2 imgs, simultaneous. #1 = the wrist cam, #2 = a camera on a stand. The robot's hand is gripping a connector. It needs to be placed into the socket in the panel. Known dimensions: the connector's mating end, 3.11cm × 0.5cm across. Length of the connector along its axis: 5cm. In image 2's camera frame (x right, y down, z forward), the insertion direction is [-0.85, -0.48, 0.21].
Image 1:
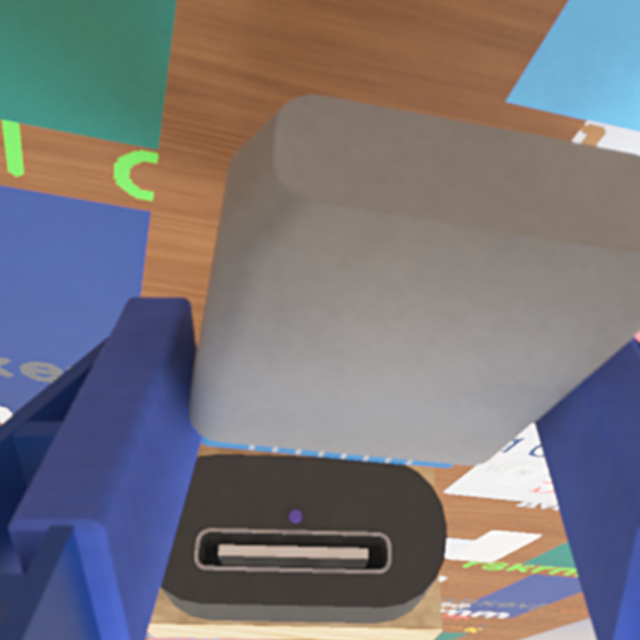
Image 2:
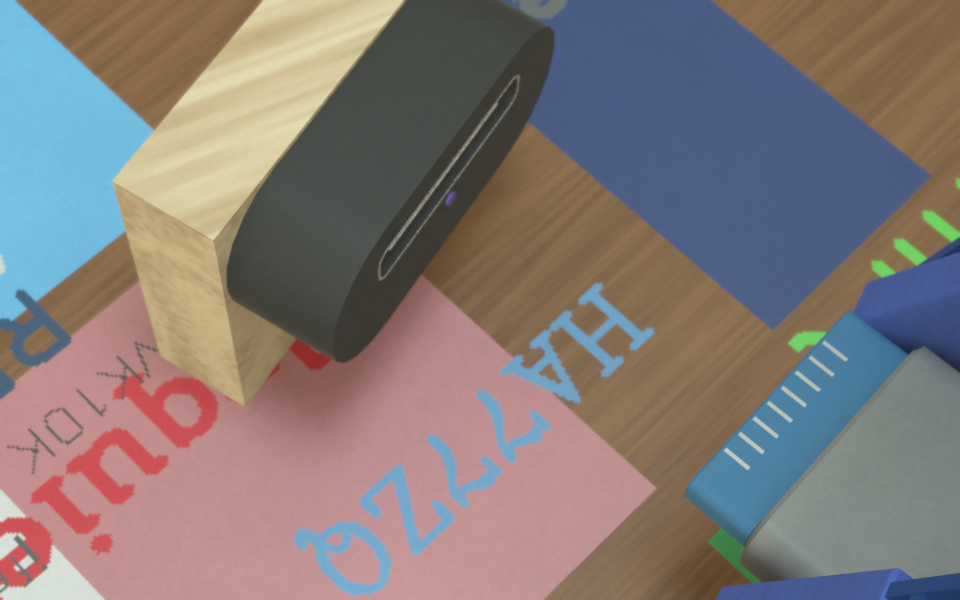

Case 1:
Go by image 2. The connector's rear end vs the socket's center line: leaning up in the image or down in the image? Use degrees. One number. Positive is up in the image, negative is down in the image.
-9
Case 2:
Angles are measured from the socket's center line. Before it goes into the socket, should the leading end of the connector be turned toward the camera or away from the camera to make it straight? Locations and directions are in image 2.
toward
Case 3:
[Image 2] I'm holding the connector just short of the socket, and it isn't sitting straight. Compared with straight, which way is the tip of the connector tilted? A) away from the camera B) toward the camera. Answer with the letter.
A
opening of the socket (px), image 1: [293, 550]
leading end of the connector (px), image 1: [330, 437]
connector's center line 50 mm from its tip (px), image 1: [490, 176]
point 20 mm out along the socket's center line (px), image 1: [292, 517]
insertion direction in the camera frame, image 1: [-0.06, 0.57, 0.82]
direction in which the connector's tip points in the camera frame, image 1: [-0.24, 0.55, 0.80]
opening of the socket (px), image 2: [450, 175]
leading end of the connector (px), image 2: [767, 400]
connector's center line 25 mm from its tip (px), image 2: [939, 538]
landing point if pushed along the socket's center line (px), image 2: [430, 211]
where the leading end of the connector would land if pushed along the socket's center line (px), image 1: [321, 539]
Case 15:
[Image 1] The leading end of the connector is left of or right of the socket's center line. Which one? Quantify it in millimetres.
right, 4.7 mm
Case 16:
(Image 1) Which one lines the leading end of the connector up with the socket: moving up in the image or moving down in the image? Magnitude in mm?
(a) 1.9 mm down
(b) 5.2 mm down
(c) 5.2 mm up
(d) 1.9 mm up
a
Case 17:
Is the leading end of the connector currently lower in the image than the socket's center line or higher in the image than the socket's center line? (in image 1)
higher
